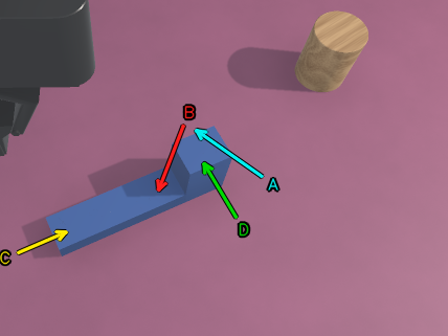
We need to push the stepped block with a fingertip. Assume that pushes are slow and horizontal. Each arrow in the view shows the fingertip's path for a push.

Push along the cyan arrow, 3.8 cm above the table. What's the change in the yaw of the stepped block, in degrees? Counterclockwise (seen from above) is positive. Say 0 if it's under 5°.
26
